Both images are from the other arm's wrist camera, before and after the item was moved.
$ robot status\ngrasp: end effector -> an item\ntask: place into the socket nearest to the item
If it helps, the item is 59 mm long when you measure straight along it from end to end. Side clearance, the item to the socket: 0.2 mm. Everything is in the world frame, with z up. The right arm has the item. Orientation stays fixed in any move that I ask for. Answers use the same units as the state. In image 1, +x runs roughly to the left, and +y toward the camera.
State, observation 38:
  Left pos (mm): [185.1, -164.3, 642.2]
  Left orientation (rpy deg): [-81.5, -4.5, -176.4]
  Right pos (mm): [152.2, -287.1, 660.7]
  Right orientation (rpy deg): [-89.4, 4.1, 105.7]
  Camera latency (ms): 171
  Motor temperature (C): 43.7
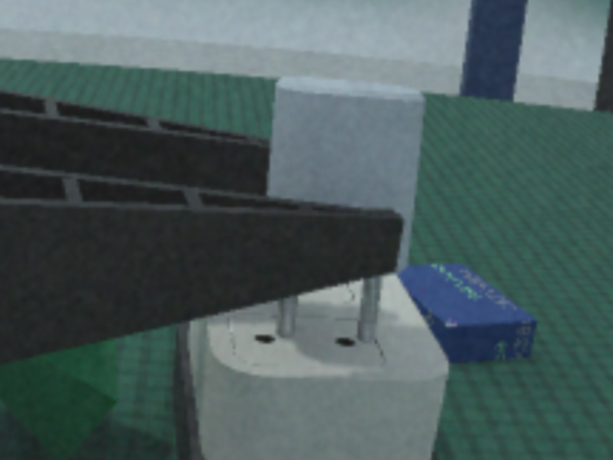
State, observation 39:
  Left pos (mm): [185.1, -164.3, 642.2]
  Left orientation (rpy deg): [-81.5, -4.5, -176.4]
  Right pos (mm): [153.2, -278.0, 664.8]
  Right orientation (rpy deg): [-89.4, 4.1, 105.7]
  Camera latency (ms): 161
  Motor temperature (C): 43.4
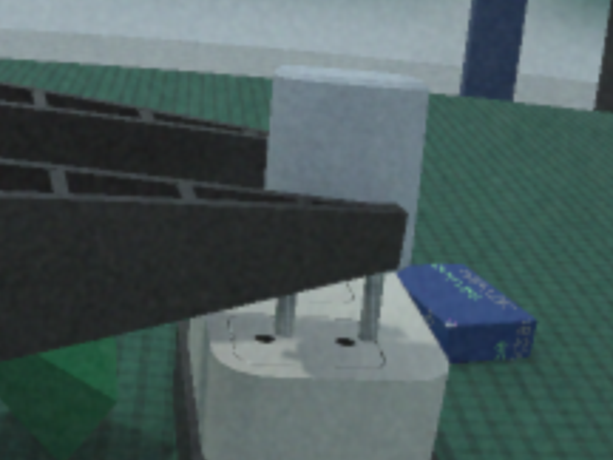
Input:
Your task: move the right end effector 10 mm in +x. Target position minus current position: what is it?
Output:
[10.0, 0.0, 0.0]
